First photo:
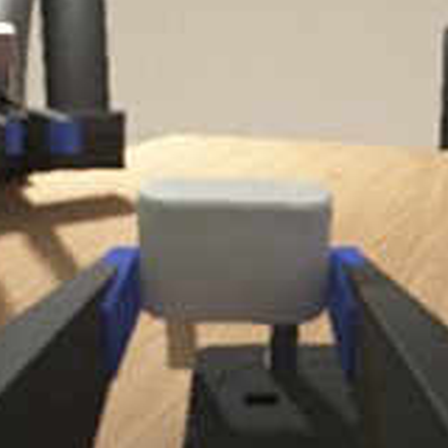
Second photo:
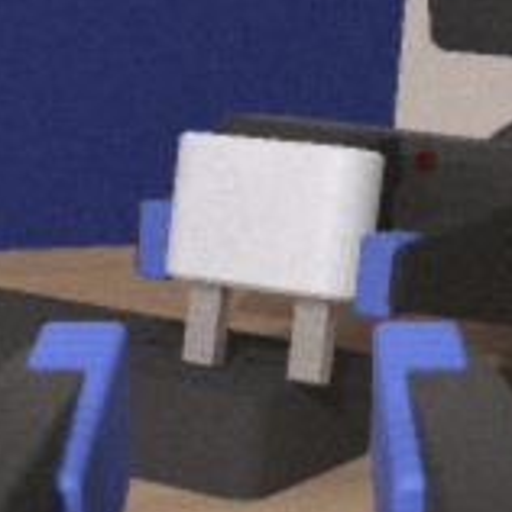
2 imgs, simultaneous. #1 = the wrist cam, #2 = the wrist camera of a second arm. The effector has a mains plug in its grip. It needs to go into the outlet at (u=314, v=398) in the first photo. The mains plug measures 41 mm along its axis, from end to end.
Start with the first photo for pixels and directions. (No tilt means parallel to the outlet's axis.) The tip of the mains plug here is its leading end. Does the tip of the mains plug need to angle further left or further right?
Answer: Further right
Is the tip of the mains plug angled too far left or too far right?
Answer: Too far left
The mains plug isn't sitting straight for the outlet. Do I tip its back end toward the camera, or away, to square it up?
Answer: Away
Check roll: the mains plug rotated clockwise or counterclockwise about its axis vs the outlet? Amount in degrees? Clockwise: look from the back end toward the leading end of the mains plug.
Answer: Clockwise, 1°
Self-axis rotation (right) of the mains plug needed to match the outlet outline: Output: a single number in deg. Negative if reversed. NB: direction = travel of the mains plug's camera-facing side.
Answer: 1
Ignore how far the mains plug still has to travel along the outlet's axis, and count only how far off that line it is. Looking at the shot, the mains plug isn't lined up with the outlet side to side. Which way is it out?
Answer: Left
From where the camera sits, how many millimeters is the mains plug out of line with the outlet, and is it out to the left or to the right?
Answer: 17.6 mm, to the left
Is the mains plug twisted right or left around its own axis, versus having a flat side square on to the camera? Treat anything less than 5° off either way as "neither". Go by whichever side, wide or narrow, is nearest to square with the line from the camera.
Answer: neither
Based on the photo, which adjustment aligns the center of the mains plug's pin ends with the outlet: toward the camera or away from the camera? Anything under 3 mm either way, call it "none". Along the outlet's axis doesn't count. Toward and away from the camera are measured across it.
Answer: Toward
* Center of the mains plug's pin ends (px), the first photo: (232, 367)
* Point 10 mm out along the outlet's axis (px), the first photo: (316, 354)
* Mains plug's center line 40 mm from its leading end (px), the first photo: (234, 196)
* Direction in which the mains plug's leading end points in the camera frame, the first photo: [-0.03, 0.89, 0.45]
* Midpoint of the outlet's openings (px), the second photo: (211, 352)
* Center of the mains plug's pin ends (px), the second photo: (254, 374)
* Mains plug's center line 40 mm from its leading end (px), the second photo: (280, 151)
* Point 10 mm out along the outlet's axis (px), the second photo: (215, 300)
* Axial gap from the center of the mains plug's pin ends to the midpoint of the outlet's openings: 0.7 mm
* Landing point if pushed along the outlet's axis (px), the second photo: (254, 377)
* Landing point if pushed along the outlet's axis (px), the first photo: (232, 370)
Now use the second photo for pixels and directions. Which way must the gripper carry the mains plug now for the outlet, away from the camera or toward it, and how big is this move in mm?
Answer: Away from the camera, 19.9 mm.
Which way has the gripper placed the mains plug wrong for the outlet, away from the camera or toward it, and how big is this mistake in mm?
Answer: Toward the camera, 19.9 mm.
